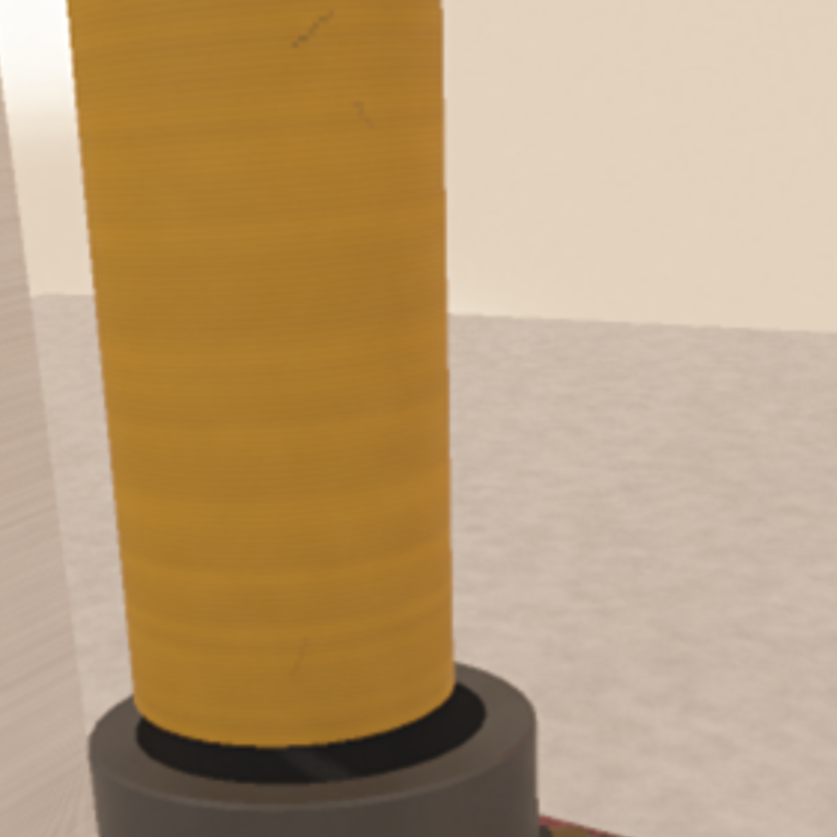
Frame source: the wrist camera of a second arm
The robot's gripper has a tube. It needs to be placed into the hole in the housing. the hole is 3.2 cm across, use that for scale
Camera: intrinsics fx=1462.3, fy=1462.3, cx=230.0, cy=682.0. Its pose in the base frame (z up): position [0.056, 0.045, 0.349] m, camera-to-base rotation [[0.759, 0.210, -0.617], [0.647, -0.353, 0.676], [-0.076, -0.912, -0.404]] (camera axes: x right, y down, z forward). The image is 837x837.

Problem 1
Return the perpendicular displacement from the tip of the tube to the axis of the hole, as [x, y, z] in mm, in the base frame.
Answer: [2.5, -1.1, 0.2]
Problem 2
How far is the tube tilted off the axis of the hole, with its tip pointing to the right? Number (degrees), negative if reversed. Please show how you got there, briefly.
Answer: Tip at (292, 682)
50 mm back along its center line: (259, 101)
If it were straight, that would be at (250, 102)
The difference has a component of 8.5 px to the right
At about 12.37 px/mm, that's 8.5 / 12.37 = 0.7 mm
Its rear end leans asin(0.7 / 50) = 1° that way, so its tip points to the left
So: -1
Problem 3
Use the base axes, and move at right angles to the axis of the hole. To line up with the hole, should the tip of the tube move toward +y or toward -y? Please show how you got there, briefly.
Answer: Move to the right ≈ 1.3 mm, along [0.77, 0.64, 0.01]
Move further from the camera ≈ -2.4 mm, along [-0.63, 0.77, -0.10]
y: 1.3 × 0.64 + -2.4 × 0.77 = -1.0 mm
So: -y
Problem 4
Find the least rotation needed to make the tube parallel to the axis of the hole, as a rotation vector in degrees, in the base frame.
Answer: [-1, -2, 0]
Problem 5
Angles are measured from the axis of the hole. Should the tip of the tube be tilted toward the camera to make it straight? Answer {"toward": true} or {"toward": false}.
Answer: {"toward": true}
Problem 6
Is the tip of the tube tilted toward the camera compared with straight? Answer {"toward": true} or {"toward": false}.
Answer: {"toward": false}
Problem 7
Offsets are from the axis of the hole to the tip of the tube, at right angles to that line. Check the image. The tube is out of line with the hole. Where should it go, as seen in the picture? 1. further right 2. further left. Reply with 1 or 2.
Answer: 1
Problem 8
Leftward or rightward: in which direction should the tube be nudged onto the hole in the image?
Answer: Rightward
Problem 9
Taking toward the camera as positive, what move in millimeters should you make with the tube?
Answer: 2.4 mm
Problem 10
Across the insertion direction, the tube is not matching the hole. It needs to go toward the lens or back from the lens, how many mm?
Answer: Toward the lens, 2.4 mm.
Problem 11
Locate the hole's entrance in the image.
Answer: (309, 716)
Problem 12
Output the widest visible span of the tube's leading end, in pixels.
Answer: 321 px
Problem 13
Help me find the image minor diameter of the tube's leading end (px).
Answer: 113 px
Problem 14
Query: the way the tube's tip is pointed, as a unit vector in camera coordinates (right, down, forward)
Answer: [0.07, 0.93, 0.35]
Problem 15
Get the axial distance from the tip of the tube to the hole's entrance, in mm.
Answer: 2.6 mm
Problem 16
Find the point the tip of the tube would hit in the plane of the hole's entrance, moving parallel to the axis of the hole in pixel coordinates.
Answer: (294, 708)
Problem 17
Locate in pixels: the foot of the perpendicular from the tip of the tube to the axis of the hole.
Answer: (307, 690)
